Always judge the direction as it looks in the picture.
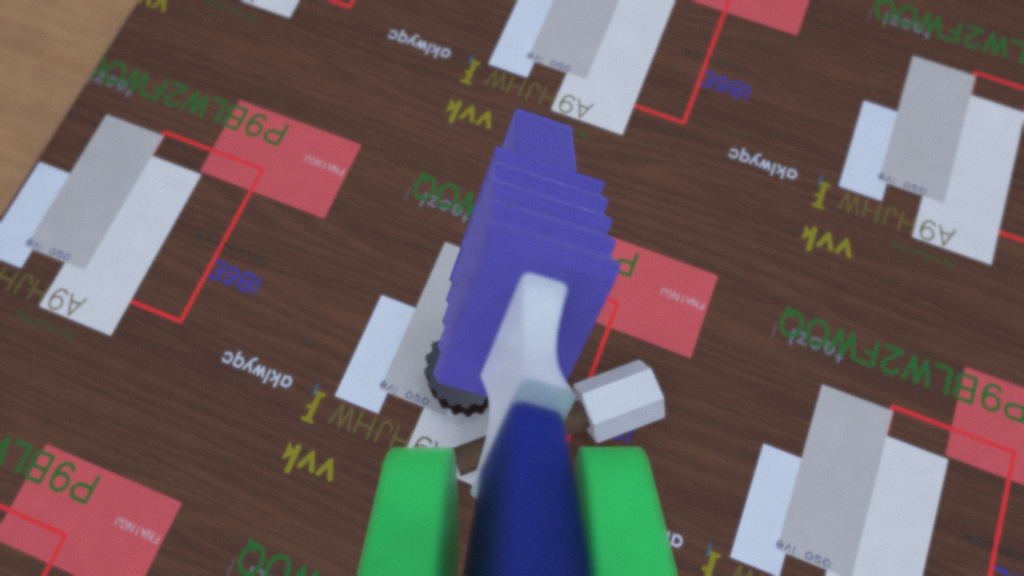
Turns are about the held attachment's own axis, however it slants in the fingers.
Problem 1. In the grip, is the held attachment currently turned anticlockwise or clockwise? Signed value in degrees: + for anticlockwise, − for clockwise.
-19
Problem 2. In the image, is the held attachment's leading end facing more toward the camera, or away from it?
away
